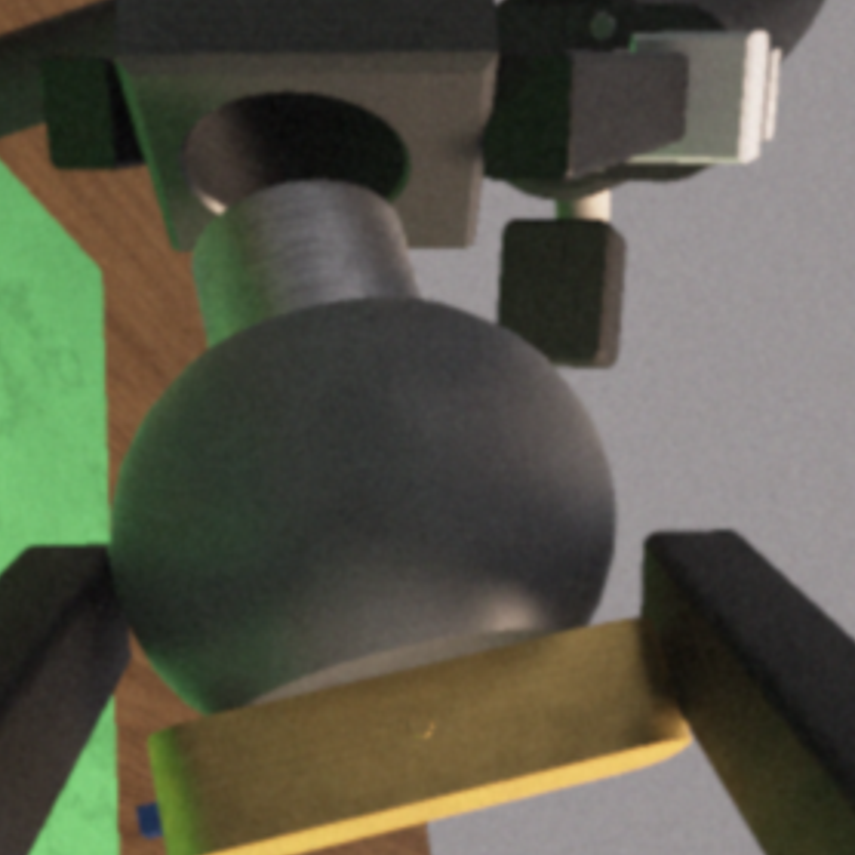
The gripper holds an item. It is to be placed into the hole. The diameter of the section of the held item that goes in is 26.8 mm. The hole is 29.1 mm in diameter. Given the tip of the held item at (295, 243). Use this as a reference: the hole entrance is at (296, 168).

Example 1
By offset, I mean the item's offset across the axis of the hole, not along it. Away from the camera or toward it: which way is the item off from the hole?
toward
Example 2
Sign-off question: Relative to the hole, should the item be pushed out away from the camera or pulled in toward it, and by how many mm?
Out away from the camera, 3.3 mm
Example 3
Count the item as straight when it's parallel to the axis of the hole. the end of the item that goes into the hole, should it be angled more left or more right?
right
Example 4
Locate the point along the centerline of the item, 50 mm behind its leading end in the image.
(387, 616)
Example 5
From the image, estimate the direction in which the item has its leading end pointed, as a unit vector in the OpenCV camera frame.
[-0.24, -0.92, 0.32]
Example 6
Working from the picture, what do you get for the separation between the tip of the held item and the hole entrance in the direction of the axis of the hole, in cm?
1.36 cm
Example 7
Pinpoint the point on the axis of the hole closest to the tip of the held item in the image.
(295, 257)
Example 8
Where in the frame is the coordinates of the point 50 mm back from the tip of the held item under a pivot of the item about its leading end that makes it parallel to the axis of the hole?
(294, 627)
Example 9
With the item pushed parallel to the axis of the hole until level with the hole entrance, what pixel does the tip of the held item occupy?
(296, 152)
